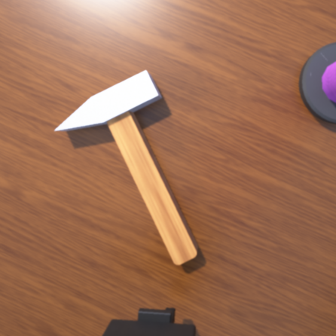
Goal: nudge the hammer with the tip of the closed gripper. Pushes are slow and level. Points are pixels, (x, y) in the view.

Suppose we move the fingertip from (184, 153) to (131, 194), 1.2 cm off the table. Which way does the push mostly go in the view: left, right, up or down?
left

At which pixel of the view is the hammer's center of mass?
(120, 110)

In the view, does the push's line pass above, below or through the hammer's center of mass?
Below it

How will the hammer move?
It slides, and turns clockwise by about 25° (seen from above).
